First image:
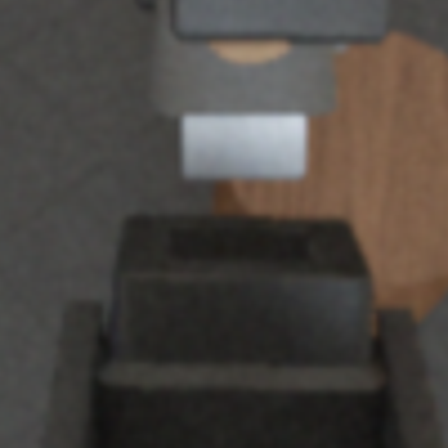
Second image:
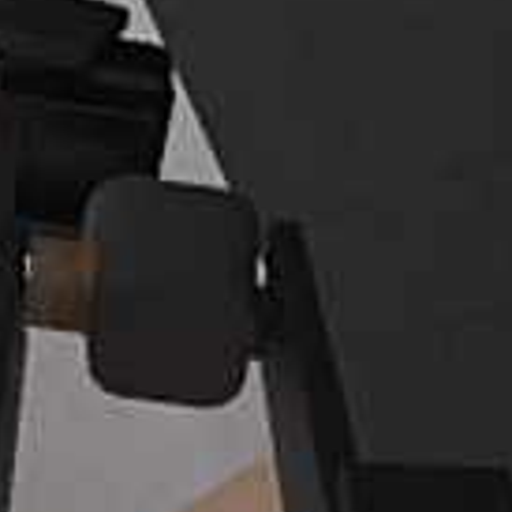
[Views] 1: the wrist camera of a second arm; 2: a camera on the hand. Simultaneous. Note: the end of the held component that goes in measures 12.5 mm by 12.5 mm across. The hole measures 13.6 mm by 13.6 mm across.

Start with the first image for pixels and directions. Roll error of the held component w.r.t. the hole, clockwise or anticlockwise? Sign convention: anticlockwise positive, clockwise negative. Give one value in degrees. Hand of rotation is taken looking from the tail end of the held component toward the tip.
+2
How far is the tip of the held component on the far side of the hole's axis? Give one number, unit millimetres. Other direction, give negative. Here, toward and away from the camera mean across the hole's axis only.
+14.0
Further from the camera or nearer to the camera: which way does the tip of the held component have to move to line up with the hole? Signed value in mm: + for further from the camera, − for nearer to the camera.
-14.0
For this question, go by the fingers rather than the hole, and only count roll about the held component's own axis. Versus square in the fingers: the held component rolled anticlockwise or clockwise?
clockwise
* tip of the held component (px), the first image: (240, 167)
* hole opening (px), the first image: (240, 242)
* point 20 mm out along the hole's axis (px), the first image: (244, 42)
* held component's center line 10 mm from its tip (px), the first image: (240, 75)
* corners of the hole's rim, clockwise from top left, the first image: (173, 225), (303, 227), (313, 262), (171, 259)
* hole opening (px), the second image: (67, 184)
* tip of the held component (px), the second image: (167, 219)
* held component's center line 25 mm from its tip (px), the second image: (170, 328)
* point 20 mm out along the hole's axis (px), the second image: (59, 264)
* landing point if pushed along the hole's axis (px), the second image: (166, 201)
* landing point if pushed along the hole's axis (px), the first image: (239, 210)
